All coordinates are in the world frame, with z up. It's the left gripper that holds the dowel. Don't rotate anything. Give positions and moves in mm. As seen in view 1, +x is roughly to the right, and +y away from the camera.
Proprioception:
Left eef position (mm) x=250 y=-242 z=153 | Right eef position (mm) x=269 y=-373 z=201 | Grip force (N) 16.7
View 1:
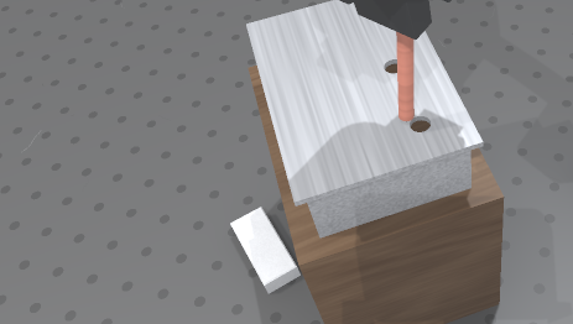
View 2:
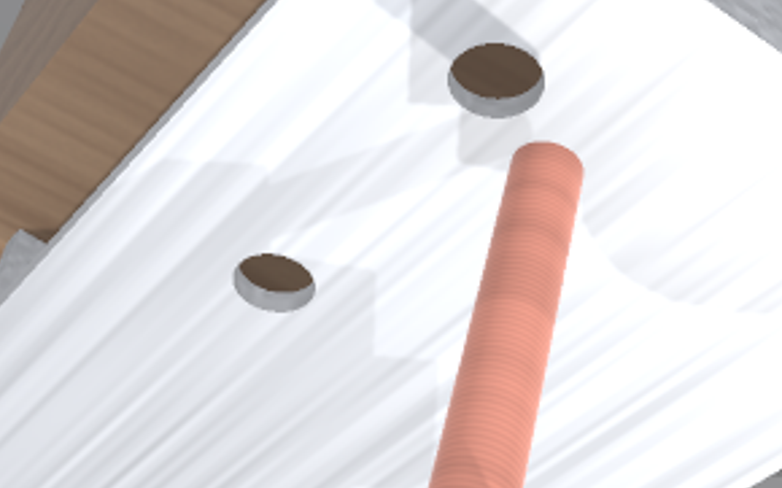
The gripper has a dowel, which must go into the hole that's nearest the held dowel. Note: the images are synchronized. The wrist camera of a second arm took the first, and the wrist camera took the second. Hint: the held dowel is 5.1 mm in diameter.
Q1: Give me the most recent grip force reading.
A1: 16.7 N
